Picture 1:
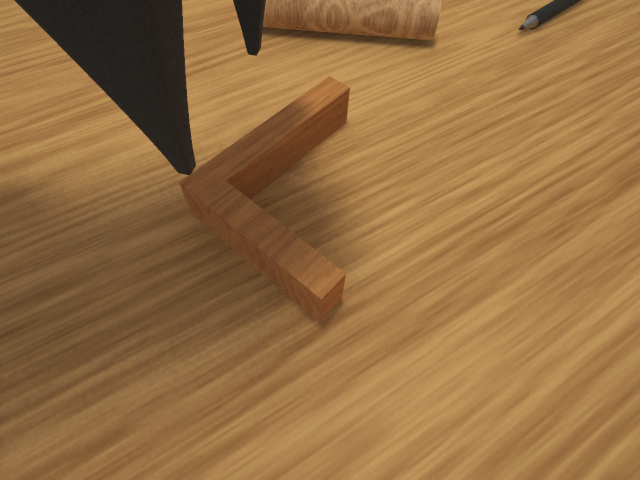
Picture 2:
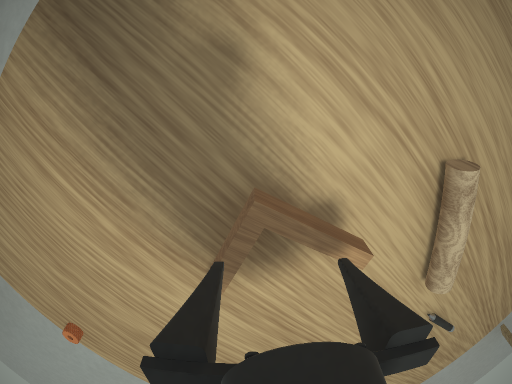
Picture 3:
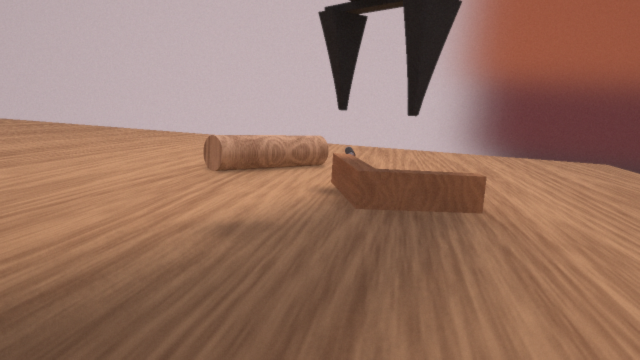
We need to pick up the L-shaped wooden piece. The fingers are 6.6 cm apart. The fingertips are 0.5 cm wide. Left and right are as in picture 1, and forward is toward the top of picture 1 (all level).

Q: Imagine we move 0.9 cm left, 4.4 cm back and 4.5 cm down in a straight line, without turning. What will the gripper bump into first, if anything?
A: The L-shaped wooden piece
